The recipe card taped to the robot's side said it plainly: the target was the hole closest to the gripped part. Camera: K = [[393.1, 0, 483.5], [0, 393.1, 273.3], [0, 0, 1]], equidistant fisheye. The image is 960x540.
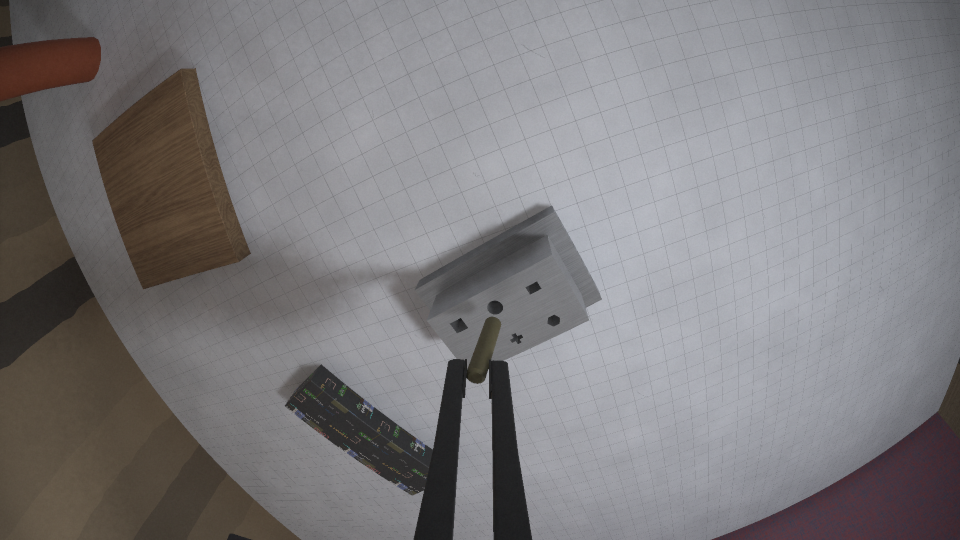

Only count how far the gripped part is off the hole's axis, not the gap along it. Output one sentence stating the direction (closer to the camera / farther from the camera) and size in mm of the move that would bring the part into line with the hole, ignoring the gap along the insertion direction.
Move it 1.2 mm farther from the camera.
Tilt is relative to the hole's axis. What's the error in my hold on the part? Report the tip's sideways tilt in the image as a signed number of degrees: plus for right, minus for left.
6.8°
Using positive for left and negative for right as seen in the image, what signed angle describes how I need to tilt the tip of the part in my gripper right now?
6.8°
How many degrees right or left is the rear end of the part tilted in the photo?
6.8° left.
